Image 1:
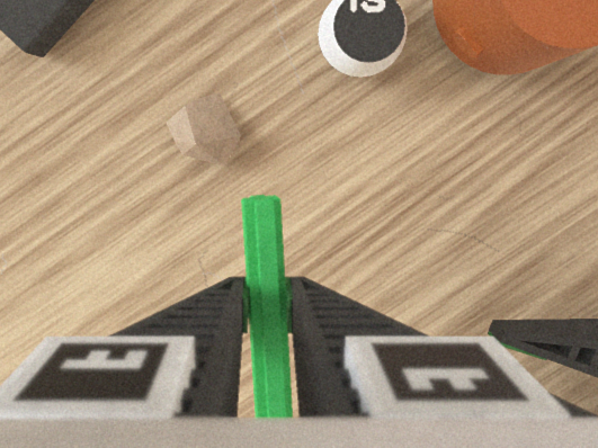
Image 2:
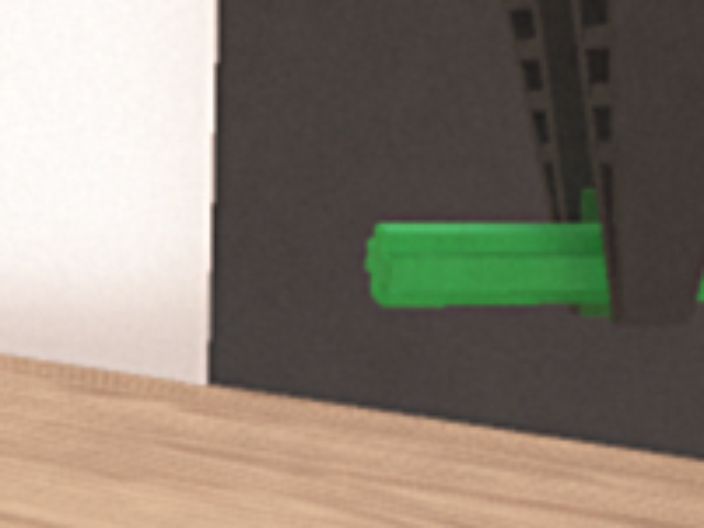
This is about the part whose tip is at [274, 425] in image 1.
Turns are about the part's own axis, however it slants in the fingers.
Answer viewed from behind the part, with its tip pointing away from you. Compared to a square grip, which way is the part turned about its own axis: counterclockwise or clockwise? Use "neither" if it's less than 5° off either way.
counterclockwise
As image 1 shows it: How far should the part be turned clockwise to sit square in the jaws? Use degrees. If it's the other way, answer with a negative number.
13
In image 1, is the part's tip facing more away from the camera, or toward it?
away
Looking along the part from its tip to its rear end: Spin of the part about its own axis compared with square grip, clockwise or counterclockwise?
clockwise
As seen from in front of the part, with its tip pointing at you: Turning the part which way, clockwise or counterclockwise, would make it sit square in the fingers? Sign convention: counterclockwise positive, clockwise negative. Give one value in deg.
13
